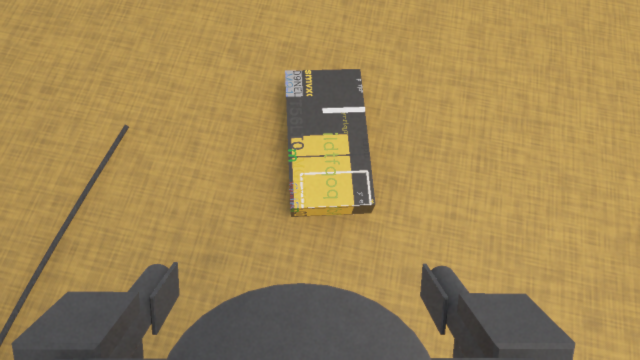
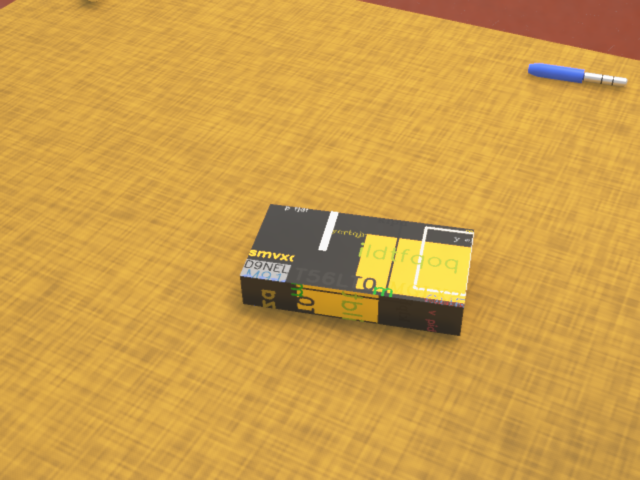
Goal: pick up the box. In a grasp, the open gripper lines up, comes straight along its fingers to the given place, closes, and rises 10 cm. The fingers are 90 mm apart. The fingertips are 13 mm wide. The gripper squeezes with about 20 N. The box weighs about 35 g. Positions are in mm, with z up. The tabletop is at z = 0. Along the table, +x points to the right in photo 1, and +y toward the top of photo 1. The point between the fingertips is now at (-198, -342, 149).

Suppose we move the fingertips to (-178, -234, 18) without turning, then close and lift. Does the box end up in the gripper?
Yes.

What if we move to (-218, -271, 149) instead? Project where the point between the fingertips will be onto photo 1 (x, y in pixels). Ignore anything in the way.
(255, 112)

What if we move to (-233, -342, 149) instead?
(206, 278)

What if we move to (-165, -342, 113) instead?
(372, 292)

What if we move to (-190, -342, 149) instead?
(322, 279)

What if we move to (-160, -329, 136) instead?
(393, 252)

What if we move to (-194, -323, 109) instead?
(309, 253)

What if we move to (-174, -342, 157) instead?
(368, 275)
